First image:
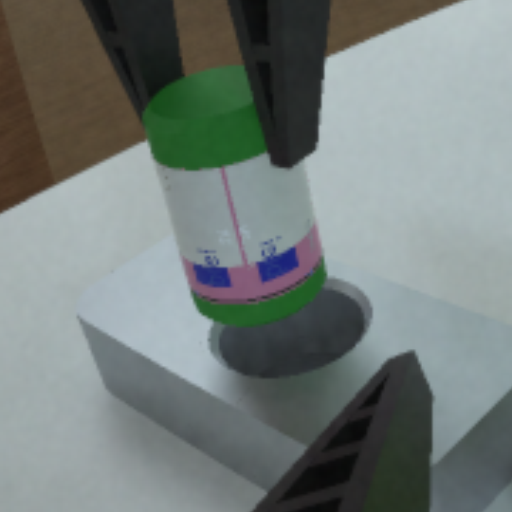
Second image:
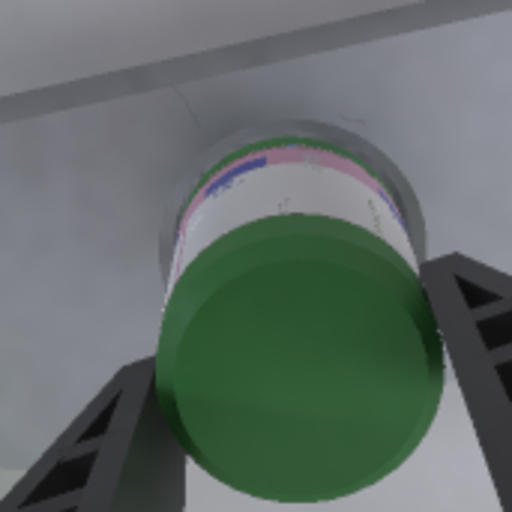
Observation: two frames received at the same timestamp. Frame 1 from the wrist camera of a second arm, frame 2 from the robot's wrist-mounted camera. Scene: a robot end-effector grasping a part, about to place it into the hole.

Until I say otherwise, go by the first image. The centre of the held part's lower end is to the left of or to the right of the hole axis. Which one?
Left

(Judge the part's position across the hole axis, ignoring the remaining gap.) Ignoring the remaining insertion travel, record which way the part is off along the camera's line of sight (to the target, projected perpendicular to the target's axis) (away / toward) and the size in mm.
Toward, 2.6 mm

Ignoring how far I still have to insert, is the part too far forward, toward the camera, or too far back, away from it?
It's too far forward.
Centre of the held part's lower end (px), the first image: (261, 290)
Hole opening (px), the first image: (289, 323)
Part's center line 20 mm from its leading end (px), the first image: (241, 211)
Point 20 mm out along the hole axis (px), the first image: (271, 249)
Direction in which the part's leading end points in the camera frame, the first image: [0.07, 0.82, 0.57]
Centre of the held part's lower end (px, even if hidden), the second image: (290, 242)
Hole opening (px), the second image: (292, 251)
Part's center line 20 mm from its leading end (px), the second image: (294, 291)
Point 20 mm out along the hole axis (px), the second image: (296, 298)
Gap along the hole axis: 12.0 mm
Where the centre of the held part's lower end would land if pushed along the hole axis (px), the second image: (288, 217)
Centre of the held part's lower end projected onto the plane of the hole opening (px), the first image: (272, 334)
